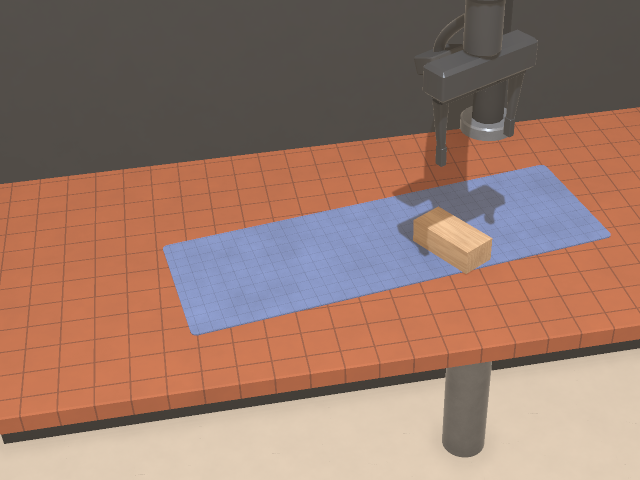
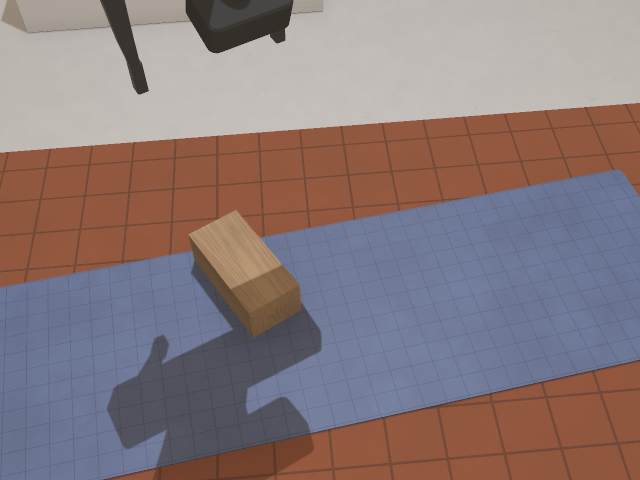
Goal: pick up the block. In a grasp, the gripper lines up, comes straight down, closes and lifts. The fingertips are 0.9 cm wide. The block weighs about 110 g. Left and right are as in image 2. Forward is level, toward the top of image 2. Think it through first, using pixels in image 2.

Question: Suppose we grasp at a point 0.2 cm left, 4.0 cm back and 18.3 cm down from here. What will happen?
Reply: Open fingertips: [178, 281] and [283, 234]
Their height above the table: 1.7 cm
Way in: clear.
The fingers overlap it by 1.9 cm from their tips.
Width at the pads: 4.9 cm
Once gripped, the pads press on it about 5° from head-on.
Weight: about 110 g
Center of mass: [244, 271], 2.1 cm horizontally from the middle of where it's gripped
The pads can hold that.
Answer: It's held firmly, and lifts cleanly.
